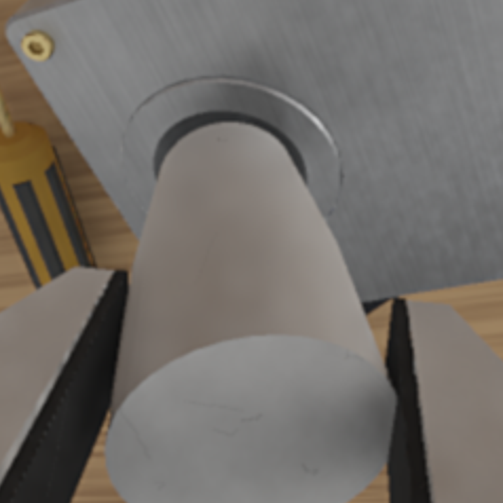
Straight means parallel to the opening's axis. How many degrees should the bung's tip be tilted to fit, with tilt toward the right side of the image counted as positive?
12°
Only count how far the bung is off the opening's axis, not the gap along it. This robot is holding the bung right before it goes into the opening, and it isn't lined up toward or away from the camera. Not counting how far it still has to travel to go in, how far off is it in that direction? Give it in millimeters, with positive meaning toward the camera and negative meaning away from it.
+7 mm
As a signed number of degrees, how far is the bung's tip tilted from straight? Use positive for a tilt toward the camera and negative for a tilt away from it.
-10°
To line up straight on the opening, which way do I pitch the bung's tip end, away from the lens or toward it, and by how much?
Toward the lens, 10°
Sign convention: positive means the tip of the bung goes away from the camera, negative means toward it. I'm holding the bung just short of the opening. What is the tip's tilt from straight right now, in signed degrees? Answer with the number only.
10
